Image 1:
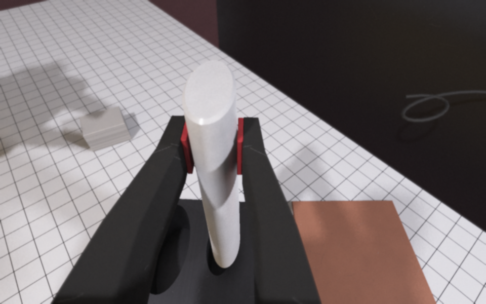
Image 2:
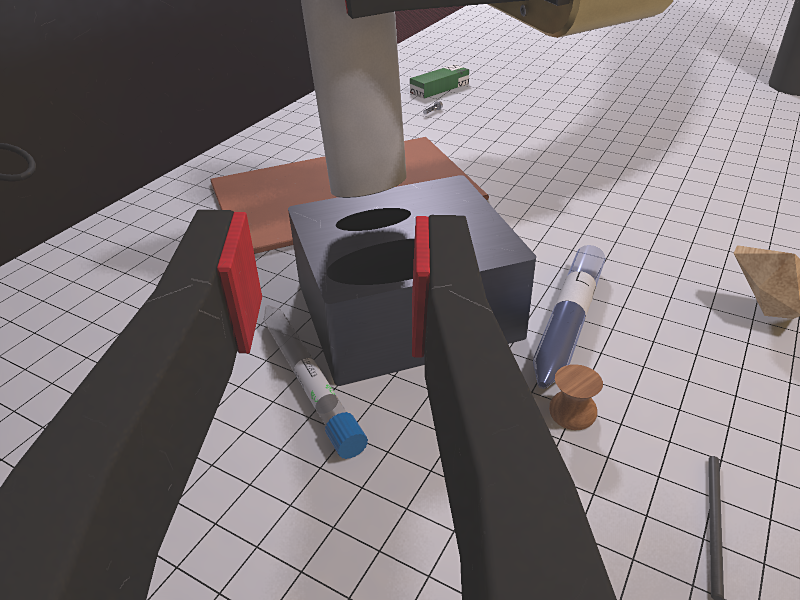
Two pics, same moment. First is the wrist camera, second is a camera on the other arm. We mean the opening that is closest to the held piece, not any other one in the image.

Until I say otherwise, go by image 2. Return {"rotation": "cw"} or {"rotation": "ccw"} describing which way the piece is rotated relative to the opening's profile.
{"rotation": "ccw"}

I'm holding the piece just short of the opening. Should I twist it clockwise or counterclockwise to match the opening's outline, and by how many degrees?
Clockwise, 2 degrees.

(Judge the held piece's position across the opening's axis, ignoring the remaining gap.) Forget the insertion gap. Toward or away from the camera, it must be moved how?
Toward the camera

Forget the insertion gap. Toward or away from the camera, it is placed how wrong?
Too far away from the camera

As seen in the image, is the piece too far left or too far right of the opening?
Too far left

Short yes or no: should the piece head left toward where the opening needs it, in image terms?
No

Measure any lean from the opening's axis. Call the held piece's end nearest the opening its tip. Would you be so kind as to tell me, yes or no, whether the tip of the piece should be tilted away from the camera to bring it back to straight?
No

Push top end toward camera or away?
away

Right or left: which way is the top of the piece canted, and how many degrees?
Left, 2 degrees

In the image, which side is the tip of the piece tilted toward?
Right
